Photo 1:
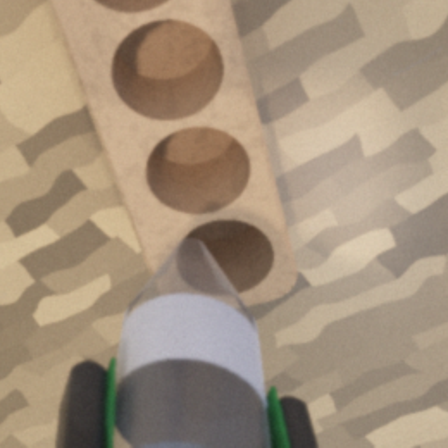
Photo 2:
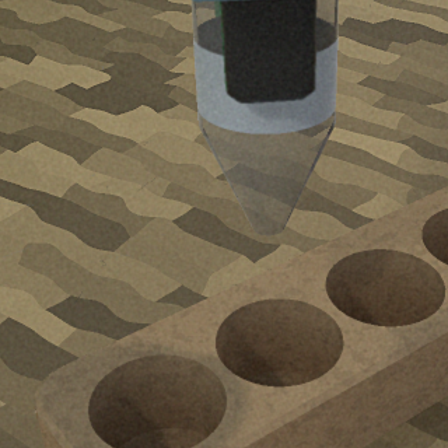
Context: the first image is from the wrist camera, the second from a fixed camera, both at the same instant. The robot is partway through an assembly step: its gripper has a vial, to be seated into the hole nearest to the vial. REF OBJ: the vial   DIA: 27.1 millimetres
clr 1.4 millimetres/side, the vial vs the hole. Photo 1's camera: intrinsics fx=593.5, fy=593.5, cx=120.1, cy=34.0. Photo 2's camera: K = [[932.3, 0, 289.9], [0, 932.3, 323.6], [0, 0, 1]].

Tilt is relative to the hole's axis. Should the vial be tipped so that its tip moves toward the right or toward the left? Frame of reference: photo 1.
Its tip should move toward the left.

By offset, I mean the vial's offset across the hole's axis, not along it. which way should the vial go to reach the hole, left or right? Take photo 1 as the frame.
right

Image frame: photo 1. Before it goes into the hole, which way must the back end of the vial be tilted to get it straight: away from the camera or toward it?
The back end must be tilted 2.3° away from the camera.
